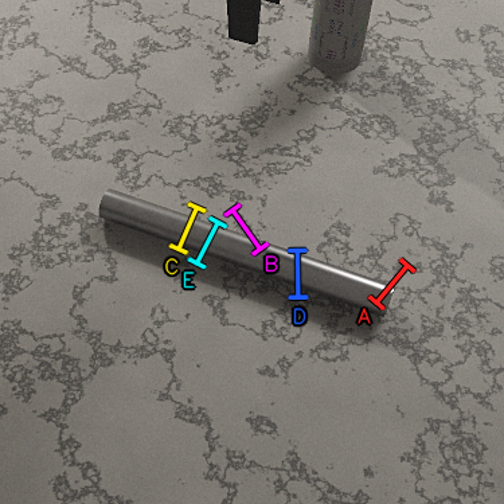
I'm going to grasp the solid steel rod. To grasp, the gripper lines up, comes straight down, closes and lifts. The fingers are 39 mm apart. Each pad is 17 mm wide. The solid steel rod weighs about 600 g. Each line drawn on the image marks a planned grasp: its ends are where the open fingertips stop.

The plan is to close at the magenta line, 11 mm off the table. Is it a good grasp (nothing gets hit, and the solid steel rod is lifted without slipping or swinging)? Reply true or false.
false
